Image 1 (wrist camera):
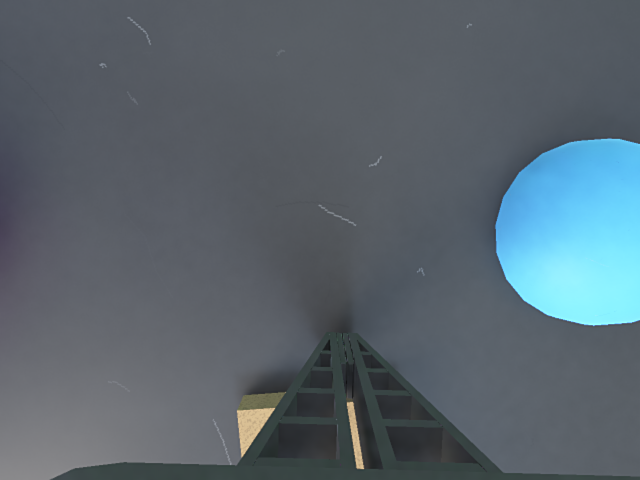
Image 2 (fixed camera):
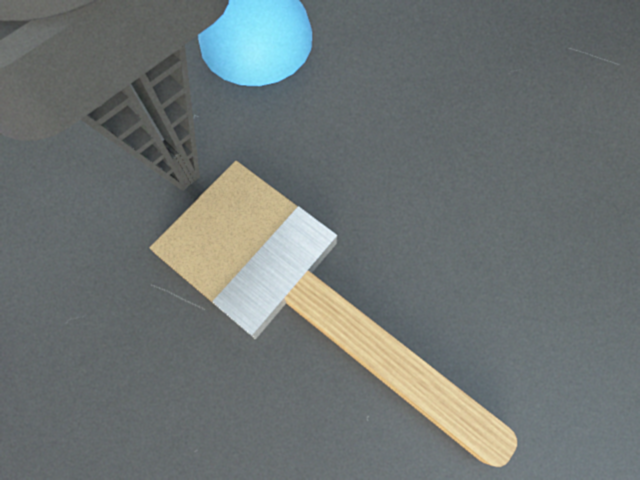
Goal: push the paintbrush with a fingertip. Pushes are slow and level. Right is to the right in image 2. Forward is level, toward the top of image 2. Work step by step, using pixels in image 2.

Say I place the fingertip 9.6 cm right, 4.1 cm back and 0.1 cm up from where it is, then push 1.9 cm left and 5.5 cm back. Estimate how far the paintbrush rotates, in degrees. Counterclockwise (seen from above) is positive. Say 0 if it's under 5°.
Center of mass: (295, 285)
Path: (357, 244) to (320, 350)
Looking along the push, its line passes 2.3 cm left of the center of mass.
Pushing on the left turns it clockwise.
Answer: -22
